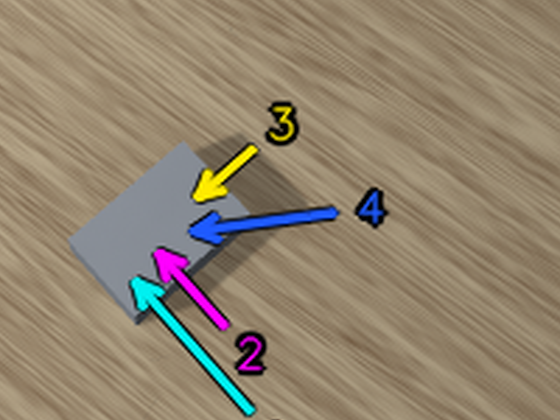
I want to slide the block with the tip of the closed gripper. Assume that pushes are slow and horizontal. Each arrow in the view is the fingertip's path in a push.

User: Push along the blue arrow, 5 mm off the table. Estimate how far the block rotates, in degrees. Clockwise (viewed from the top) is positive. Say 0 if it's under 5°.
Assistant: 0

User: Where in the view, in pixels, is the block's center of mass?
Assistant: (160, 233)

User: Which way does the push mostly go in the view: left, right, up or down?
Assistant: left

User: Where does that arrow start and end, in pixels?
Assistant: From (333, 212) to (194, 231)
